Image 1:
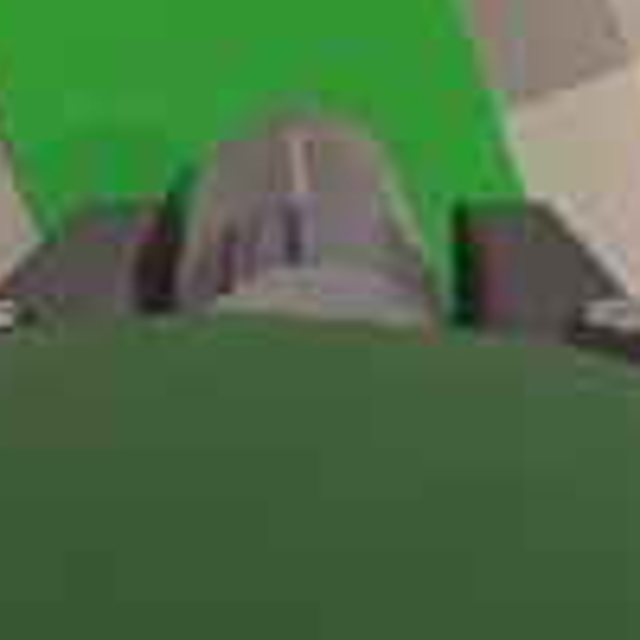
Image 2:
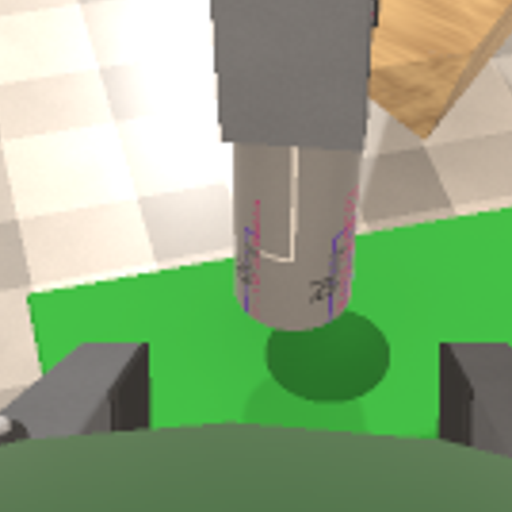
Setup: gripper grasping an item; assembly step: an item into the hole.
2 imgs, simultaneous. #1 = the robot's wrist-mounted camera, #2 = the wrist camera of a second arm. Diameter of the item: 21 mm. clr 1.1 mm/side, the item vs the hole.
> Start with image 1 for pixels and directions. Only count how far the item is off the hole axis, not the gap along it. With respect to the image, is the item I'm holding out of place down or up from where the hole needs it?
up
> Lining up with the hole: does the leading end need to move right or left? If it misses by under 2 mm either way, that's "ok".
left
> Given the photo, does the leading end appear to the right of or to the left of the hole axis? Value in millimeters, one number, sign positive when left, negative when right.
-4.2
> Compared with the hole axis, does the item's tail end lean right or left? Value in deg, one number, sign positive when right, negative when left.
1
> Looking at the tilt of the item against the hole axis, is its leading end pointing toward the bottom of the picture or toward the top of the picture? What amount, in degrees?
up, 1 degree
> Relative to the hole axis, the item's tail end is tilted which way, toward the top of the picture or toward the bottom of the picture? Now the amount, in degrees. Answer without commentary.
down, 1 degree
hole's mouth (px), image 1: (258, 250)
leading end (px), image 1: (296, 207)
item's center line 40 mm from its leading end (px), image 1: (306, 306)
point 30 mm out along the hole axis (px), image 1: (251, 318)
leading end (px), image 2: (293, 289)
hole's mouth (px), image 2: (327, 353)
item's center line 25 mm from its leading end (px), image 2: (296, 181)
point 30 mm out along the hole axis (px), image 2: (333, 235)
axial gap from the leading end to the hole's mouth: 11.8 mm
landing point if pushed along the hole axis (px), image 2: (292, 333)
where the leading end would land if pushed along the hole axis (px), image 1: (297, 186)
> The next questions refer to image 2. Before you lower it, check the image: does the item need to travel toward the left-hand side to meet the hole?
No
